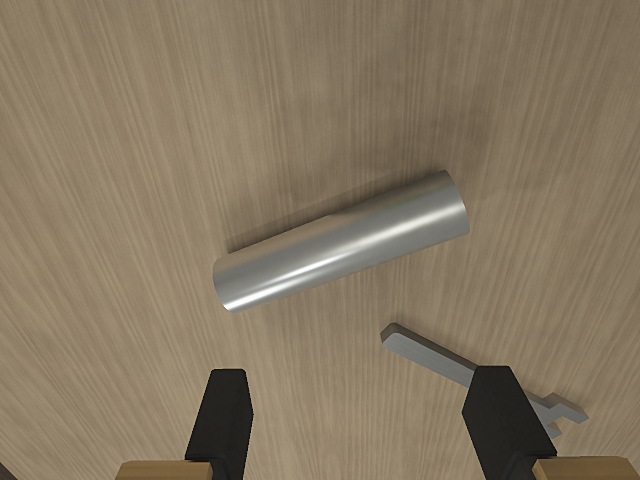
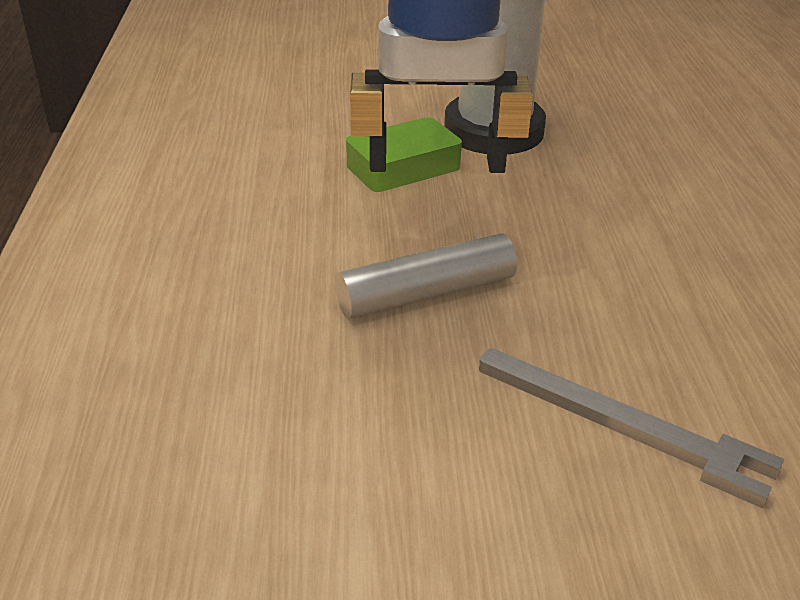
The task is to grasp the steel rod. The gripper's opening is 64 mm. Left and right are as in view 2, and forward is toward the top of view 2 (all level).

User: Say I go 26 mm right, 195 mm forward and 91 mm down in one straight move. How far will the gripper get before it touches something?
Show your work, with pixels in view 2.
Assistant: Path of the gripper's tip: (437, 163) to (456, 146)
Height above the table: 100 mm to 9 mm
After 179 mm, a finger hits the bar of soap at (413, 154).
Answer: About 179 mm
